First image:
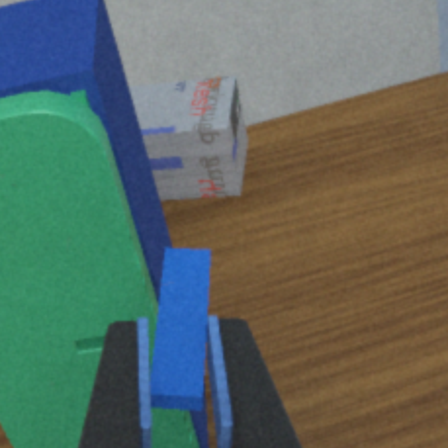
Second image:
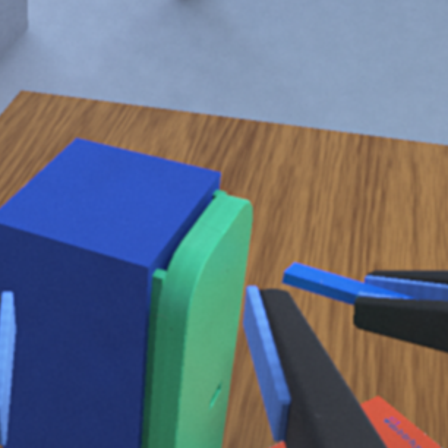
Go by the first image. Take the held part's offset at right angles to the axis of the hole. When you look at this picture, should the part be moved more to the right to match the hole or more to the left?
left
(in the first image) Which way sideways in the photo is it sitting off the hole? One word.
right
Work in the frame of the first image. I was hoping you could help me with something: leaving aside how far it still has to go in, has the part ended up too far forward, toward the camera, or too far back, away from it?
forward
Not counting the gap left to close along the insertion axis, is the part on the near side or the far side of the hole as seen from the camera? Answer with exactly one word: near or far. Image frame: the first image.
near
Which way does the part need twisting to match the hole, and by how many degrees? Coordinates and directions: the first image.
Counterclockwise, 12°
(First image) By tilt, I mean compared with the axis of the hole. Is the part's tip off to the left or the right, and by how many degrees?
The right, 5°
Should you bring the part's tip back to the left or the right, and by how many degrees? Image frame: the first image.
The left, 5°
